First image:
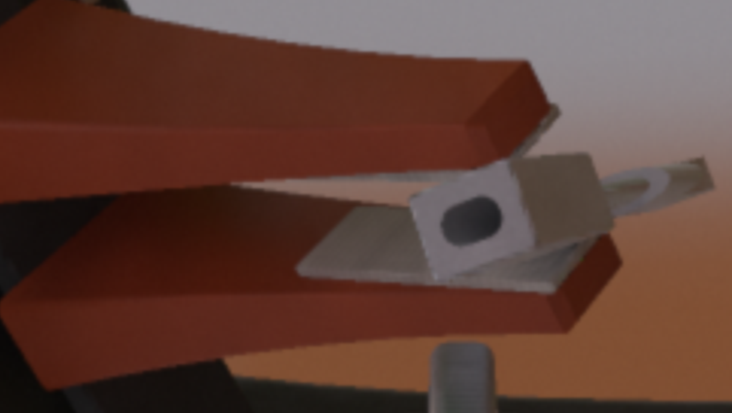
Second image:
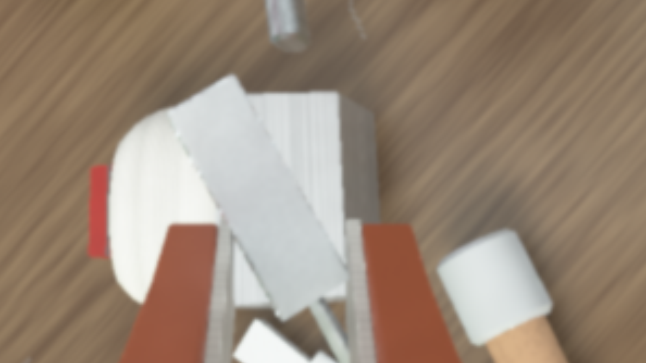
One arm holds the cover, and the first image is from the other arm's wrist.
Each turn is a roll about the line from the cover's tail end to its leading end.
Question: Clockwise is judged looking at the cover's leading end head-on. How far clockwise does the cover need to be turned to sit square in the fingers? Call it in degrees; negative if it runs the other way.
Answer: 5
